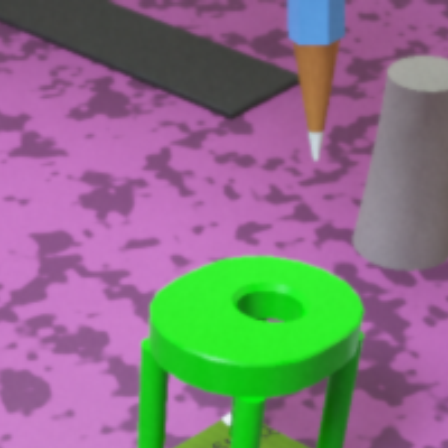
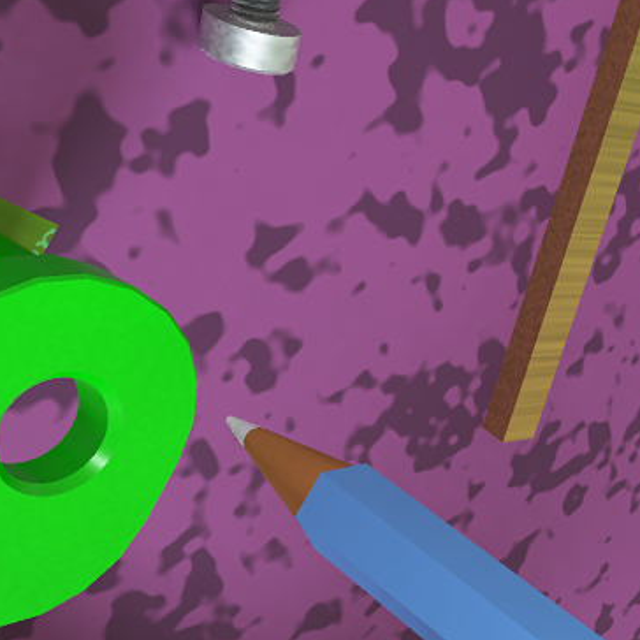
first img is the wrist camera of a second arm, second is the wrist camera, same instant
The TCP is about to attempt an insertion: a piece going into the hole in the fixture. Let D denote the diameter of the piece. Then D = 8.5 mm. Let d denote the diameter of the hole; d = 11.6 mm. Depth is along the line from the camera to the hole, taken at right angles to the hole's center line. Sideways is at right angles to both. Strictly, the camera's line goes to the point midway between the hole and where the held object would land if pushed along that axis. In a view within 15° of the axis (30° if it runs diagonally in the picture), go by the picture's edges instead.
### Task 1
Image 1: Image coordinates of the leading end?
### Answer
(316, 159)
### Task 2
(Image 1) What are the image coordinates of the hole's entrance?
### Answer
(271, 302)
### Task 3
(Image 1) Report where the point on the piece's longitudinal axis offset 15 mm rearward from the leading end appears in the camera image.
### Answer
(316, 60)
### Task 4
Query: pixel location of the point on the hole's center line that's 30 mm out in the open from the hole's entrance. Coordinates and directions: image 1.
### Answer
(293, 120)
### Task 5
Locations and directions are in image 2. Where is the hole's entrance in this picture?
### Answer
(59, 434)
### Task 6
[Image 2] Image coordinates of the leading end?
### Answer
(230, 419)
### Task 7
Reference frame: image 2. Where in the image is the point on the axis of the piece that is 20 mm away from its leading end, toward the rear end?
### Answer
(352, 515)
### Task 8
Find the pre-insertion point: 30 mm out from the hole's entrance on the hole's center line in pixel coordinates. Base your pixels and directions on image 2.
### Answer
(254, 563)
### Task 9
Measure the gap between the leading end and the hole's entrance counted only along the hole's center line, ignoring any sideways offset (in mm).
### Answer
20.9
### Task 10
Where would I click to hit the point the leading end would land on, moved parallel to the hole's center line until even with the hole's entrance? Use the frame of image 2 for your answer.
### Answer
(95, 339)
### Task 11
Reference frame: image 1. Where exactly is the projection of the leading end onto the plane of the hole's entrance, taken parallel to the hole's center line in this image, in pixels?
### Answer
(299, 278)
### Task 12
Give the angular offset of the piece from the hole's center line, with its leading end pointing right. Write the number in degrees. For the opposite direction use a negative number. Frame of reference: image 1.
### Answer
7.8
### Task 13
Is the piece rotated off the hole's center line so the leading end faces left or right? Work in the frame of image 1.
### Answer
right
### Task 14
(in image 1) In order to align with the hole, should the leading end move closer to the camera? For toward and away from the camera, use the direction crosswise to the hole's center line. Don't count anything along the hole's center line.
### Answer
yes
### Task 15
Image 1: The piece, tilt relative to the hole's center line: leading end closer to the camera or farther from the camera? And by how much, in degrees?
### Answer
0.8° closer
